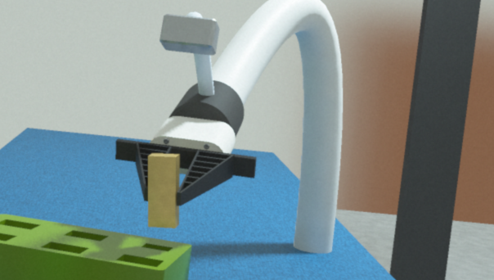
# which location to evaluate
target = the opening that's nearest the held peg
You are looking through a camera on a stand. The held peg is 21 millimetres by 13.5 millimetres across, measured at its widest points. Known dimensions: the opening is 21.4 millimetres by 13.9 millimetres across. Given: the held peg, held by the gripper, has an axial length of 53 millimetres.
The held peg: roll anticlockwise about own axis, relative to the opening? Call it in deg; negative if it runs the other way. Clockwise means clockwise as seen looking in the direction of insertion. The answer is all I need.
+3

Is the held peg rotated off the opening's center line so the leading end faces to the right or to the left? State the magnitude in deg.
6° right

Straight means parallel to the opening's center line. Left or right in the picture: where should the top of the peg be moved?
Right

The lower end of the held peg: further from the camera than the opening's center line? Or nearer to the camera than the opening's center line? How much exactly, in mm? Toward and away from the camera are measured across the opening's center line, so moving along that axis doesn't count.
Unclear from this view: probably between 8.0 mm nearer and 5.0 mm further. A closer look or another angle would help.

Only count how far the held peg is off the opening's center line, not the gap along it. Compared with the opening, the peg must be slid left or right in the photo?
Left

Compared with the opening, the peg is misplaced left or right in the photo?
Right

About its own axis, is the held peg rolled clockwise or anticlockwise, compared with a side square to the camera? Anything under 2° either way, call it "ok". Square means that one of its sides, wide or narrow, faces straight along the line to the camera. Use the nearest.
Clockwise
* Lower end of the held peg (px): (163, 225)
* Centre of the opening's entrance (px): (157, 247)
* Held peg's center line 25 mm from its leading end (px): (163, 192)
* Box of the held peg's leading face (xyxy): [147, 222, 179, 228]
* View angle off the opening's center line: 76°
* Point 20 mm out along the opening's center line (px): (159, 221)
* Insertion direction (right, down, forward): [-0.11, 0.99, 0.06]
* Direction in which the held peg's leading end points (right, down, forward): [-0.01, 1.00, 0.08]
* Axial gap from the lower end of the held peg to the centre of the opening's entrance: 17.4 mm
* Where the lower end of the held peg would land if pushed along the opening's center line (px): (161, 248)
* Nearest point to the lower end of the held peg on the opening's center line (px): (159, 224)
